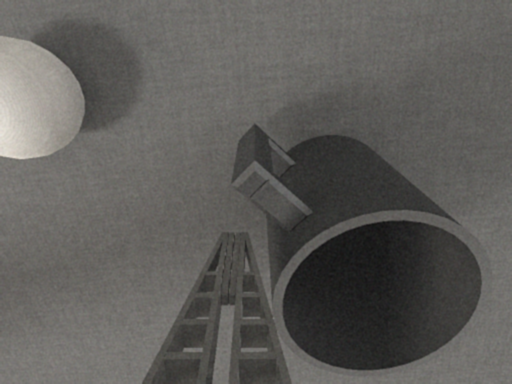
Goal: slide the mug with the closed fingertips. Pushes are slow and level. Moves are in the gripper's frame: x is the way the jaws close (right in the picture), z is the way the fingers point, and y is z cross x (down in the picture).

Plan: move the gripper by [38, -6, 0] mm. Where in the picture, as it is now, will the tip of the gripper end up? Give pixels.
[332, 223]

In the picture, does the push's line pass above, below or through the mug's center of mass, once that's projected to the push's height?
Above it

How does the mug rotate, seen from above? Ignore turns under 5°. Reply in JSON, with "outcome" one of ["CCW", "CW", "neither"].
{"outcome": "CW"}
